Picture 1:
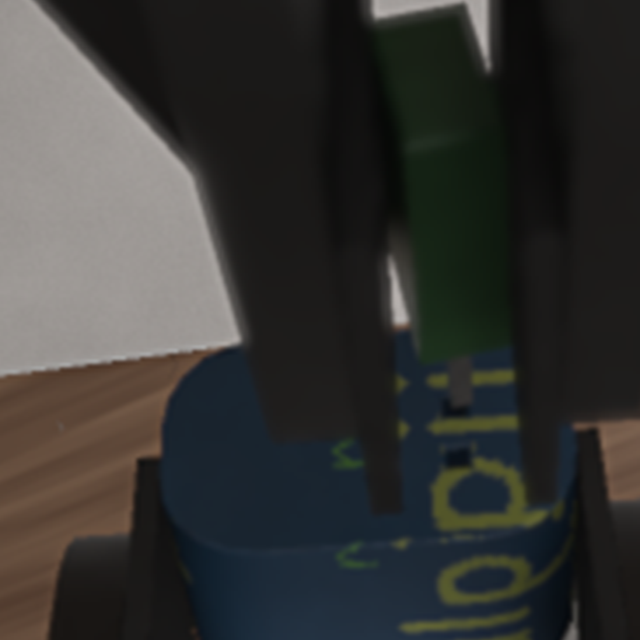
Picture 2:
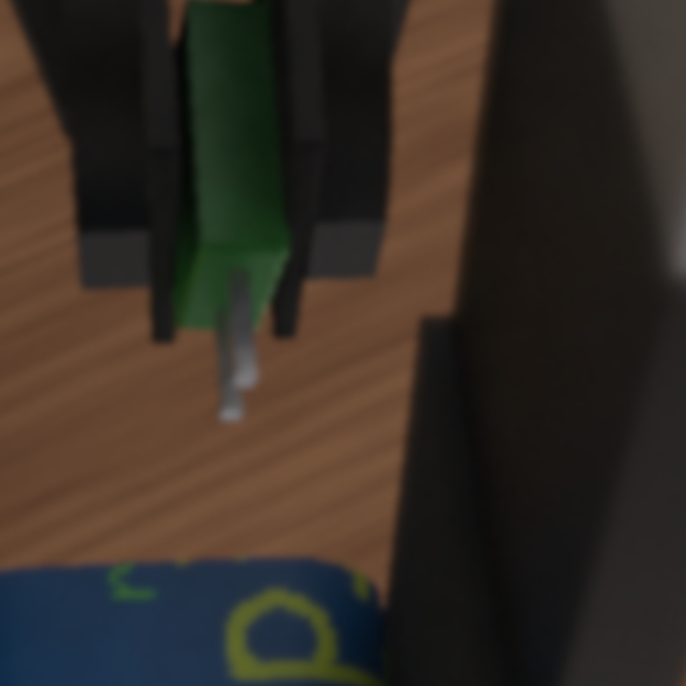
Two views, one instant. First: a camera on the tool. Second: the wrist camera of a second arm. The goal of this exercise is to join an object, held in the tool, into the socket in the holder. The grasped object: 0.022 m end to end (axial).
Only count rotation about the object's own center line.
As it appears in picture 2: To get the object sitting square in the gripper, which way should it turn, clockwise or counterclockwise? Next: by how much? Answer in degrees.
10° counterclockwise

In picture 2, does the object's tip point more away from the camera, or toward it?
toward

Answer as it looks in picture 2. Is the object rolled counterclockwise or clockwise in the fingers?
clockwise
